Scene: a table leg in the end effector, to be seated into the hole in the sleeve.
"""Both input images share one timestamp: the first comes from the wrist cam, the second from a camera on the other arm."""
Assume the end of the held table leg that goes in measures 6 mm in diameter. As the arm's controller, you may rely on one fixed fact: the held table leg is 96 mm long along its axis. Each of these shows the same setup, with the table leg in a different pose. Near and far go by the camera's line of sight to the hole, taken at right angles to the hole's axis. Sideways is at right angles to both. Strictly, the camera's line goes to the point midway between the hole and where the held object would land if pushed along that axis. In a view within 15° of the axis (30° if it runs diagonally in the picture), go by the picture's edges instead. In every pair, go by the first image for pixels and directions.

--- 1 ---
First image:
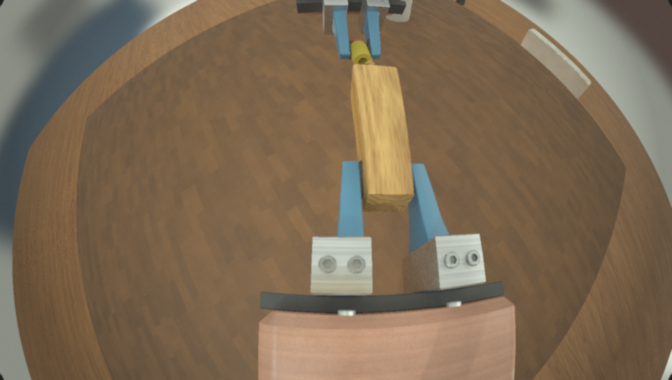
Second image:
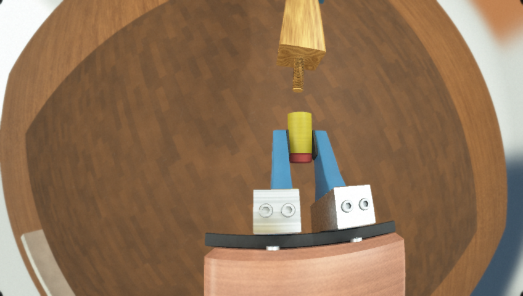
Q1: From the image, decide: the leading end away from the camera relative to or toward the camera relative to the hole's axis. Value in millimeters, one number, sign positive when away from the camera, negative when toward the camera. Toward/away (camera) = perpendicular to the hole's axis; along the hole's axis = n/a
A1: -4.6
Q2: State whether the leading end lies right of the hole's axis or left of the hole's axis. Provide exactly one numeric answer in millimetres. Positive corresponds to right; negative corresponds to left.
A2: 3.8
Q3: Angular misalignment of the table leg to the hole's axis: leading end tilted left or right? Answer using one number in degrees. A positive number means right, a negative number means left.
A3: 6
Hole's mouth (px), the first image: [363, 61]

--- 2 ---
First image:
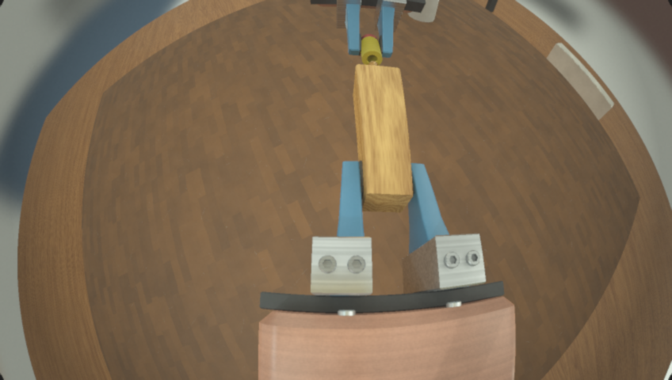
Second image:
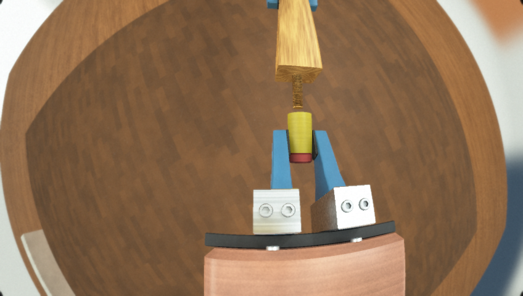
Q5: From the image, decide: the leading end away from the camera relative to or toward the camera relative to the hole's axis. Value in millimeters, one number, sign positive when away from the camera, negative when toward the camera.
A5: 1.6
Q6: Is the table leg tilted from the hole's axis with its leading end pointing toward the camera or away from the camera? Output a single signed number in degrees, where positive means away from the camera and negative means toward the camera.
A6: 0
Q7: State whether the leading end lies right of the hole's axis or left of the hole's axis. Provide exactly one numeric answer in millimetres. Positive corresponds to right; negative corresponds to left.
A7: 0.2
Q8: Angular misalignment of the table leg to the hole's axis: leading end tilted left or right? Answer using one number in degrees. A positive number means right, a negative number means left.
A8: 1
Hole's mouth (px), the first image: [372, 59]

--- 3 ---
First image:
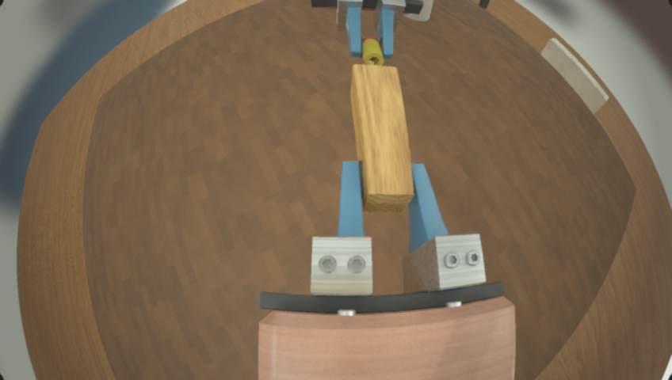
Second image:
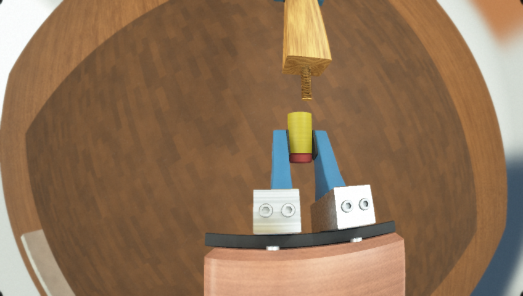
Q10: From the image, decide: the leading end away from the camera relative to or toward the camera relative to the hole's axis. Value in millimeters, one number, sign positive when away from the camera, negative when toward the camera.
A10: -3.5
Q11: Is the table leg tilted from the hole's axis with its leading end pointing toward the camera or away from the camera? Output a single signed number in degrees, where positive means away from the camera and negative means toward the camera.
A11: 0
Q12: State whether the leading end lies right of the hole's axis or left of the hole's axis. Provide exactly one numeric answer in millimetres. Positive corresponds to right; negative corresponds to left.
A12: -3.0
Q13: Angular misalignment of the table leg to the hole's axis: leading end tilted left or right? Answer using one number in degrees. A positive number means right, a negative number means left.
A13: 1
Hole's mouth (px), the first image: [373, 61]

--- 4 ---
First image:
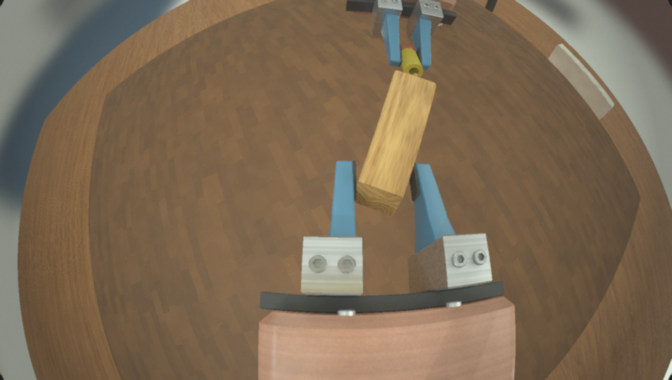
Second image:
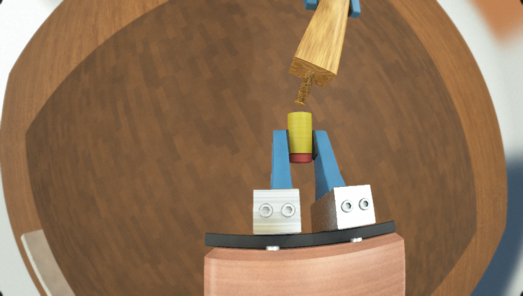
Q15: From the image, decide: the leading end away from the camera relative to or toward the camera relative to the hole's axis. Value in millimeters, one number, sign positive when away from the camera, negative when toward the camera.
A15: -0.1
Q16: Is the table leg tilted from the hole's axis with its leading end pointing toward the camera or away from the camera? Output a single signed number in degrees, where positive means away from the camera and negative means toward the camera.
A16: 13
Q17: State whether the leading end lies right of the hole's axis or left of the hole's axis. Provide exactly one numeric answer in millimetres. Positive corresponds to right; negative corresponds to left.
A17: -0.1
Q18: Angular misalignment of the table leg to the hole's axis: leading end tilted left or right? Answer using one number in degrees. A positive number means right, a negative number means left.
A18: 17
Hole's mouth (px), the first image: [413, 71]

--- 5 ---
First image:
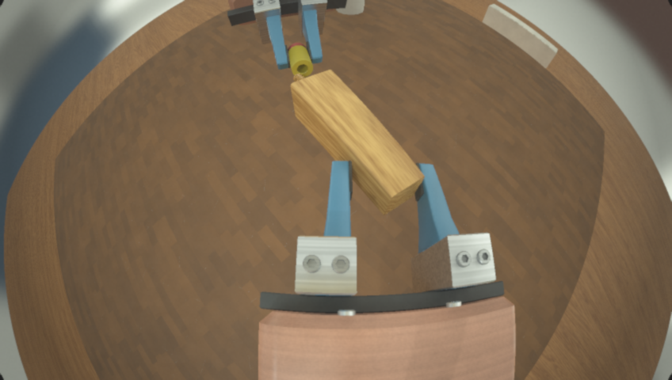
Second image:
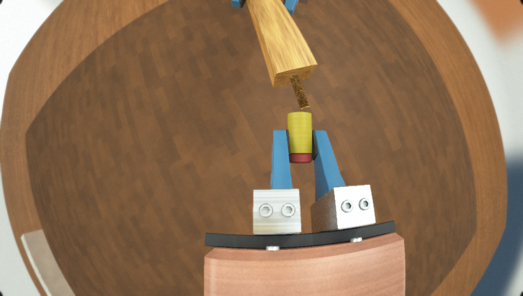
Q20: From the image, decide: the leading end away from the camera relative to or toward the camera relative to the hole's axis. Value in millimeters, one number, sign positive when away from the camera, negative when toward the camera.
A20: 2.3
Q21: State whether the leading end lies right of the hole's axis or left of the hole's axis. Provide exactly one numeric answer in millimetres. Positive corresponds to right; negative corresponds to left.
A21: -4.5
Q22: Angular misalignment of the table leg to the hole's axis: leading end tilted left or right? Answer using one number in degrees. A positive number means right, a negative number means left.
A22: -17
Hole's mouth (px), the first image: [302, 69]

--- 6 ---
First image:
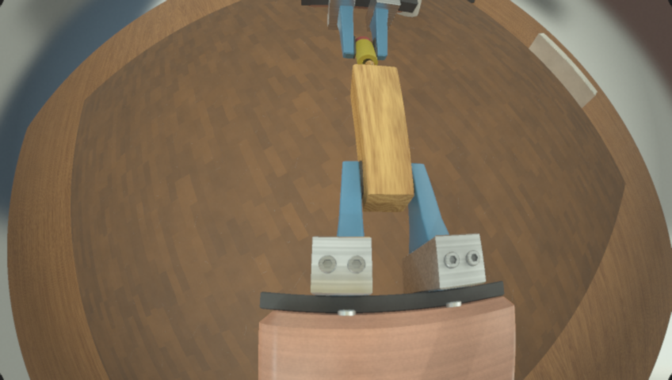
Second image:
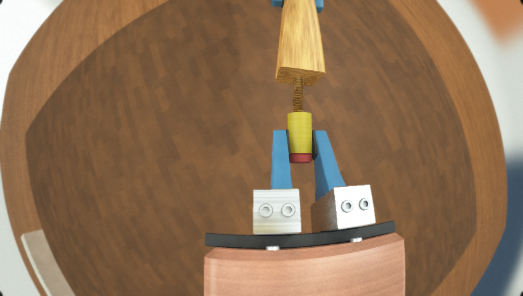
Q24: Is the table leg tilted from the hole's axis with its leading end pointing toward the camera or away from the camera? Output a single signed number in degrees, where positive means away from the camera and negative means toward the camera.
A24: 2
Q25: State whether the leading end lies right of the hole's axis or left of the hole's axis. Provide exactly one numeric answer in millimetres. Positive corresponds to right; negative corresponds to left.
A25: 1.2
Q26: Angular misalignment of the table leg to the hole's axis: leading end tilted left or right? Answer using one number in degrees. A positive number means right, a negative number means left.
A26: 3
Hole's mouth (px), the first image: [367, 63]
